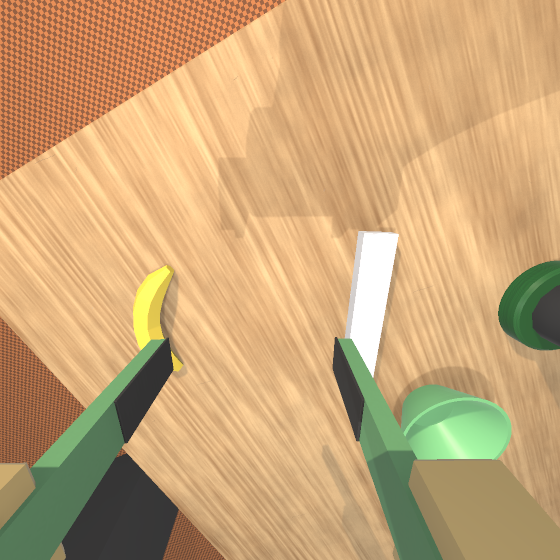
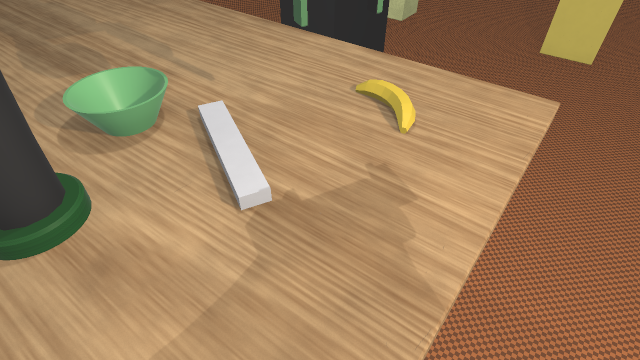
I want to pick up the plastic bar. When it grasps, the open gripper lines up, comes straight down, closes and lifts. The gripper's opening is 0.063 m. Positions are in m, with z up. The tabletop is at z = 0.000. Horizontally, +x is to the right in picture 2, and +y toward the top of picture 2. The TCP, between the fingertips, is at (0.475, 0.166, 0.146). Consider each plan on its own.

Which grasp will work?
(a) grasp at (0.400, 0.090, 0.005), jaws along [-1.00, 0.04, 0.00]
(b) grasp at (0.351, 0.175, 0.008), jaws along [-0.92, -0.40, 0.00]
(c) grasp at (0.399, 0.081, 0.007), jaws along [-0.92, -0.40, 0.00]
(b)
